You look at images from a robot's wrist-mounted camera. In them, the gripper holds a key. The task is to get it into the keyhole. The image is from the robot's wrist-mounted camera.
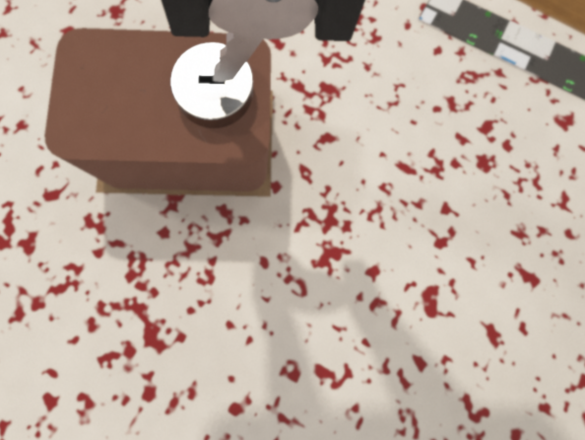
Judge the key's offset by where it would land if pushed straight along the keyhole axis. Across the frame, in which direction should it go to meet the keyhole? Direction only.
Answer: left
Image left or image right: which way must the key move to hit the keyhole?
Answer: Image left
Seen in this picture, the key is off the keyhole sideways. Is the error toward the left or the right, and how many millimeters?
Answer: Toward the right, 2.0 mm
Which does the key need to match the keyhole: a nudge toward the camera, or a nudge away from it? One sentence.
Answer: It needs a nudge away from the camera.
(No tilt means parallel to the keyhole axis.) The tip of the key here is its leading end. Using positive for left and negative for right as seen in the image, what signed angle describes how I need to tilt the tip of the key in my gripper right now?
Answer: -17°
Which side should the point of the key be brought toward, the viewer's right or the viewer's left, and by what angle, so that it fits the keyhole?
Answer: The viewer's right, 17°
